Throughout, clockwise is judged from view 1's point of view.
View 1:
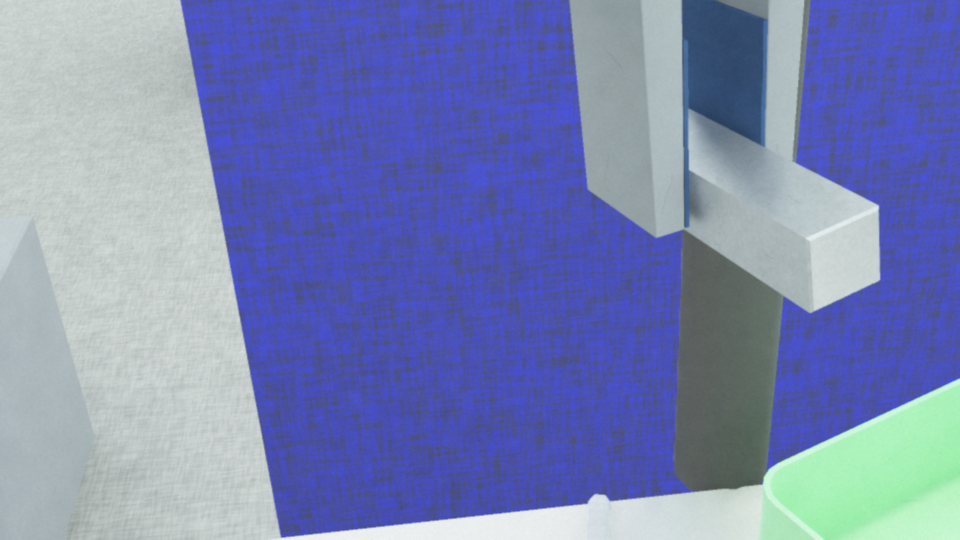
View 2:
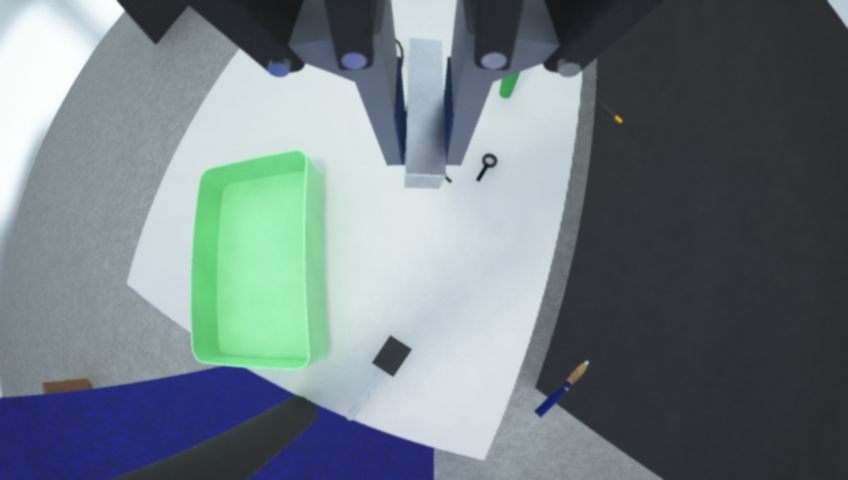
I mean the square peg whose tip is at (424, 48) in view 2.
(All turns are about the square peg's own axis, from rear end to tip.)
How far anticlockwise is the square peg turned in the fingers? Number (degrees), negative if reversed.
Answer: 6
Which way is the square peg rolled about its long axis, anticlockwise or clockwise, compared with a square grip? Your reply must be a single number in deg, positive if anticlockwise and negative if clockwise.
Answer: 6
